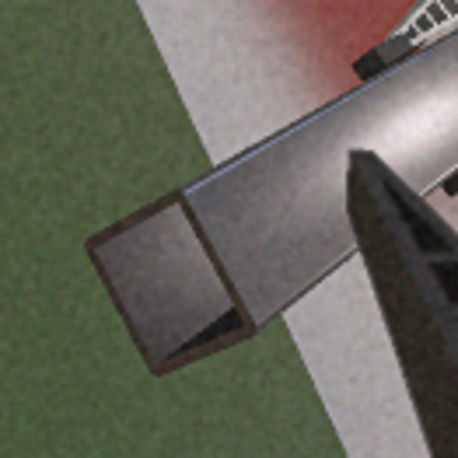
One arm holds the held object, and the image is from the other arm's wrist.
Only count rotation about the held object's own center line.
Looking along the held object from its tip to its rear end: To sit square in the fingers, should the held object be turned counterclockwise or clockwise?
Counterclockwise
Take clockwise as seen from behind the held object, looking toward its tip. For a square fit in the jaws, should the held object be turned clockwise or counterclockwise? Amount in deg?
Clockwise, 8°
